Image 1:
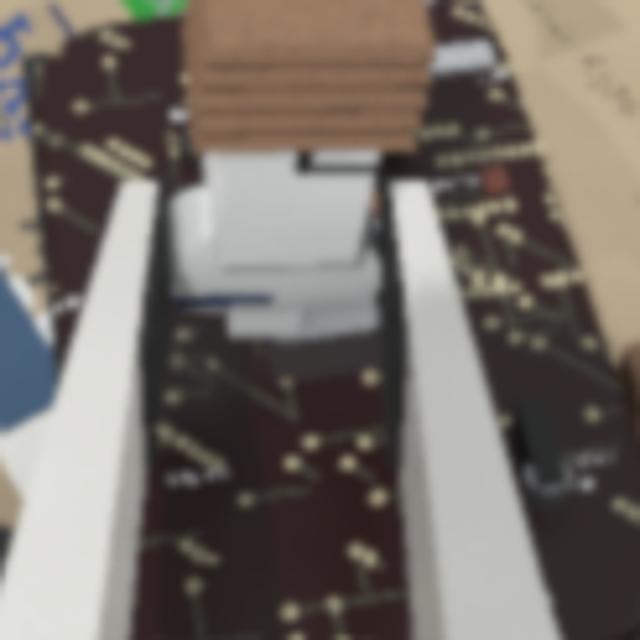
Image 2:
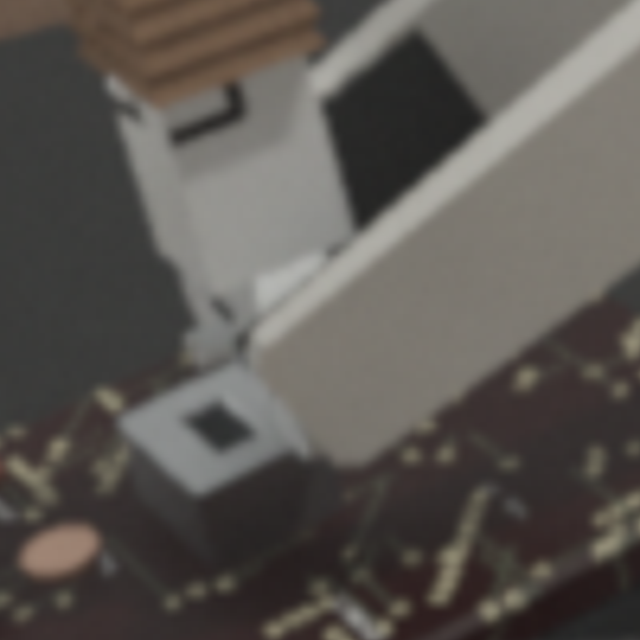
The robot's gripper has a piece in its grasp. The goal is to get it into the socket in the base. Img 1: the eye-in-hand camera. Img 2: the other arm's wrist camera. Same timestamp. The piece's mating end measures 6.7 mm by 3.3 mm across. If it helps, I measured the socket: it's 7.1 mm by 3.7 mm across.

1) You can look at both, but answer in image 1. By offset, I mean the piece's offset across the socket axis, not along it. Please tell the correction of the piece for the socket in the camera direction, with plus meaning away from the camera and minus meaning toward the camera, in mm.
+5.7 mm
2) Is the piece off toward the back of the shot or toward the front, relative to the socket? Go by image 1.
Toward the front
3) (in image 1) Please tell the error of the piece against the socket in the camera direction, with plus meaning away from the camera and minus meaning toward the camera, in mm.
-5.7 mm
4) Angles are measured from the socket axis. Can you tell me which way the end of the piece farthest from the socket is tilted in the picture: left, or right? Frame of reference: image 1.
Right
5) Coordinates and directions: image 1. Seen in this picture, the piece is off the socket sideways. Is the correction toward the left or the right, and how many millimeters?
Toward the right, 7.8 mm
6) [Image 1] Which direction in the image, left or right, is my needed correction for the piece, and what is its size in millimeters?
Right, 7.8 mm
